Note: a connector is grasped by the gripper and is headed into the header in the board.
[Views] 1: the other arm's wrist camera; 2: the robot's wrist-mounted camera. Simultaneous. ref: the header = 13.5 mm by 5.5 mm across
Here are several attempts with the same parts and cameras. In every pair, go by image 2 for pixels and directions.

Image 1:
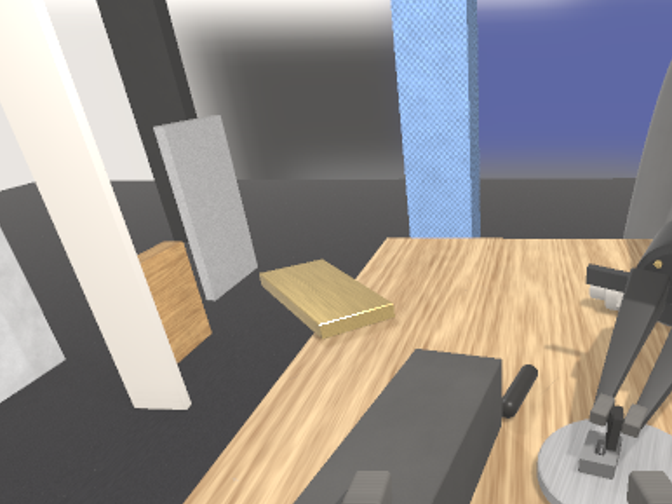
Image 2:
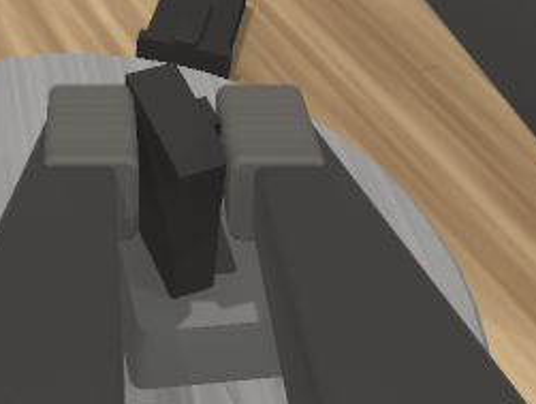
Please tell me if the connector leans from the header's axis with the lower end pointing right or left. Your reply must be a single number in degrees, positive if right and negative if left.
+2
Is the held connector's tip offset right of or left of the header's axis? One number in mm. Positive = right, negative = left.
-2.9
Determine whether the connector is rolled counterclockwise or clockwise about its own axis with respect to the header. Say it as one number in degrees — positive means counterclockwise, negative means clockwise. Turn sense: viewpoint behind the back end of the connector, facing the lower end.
+11
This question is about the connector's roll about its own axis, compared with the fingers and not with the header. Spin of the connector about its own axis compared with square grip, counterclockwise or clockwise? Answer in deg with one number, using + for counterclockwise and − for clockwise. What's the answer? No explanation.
+20
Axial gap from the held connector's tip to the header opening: 0.8 mm

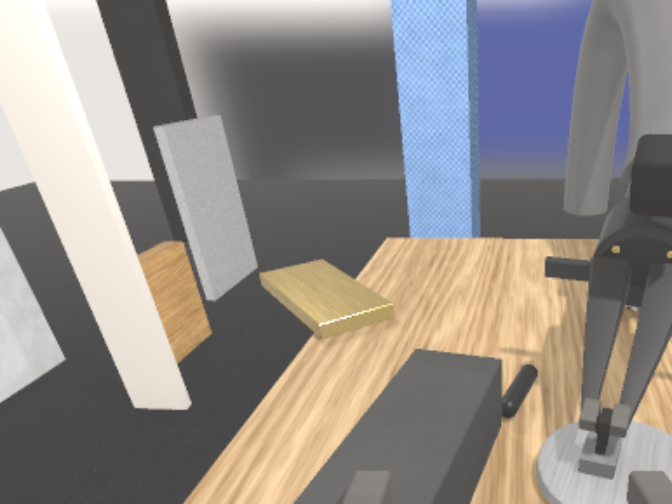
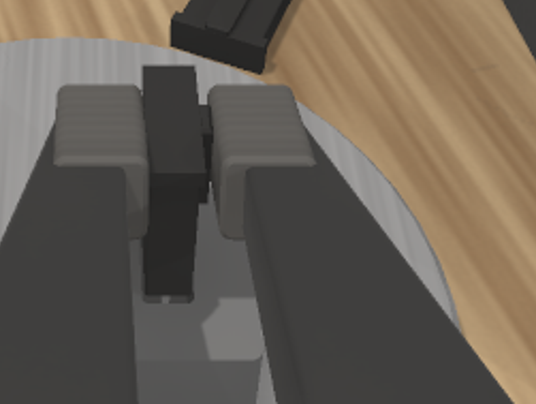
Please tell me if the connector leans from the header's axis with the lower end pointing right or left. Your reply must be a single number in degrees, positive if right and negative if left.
0
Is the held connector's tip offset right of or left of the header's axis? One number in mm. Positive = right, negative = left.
0.0
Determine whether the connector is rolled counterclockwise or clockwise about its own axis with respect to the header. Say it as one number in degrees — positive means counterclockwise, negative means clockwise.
0
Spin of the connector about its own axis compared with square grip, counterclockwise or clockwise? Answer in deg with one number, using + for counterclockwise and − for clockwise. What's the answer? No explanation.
0
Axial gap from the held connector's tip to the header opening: 0.6 mm
